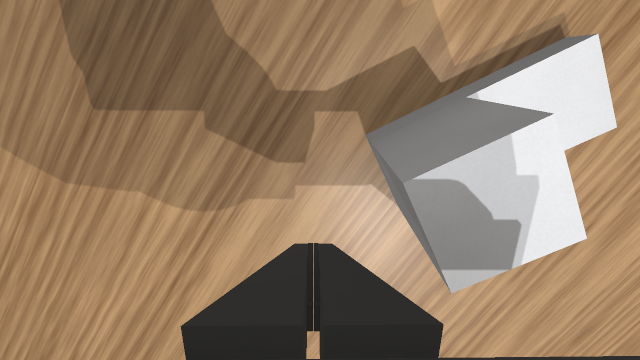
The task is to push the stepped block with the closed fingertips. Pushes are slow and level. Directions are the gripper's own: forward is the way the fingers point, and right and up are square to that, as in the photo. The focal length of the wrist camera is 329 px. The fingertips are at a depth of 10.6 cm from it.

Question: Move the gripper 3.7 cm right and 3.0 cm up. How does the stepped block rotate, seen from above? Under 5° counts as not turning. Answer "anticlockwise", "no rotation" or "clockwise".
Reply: clockwise
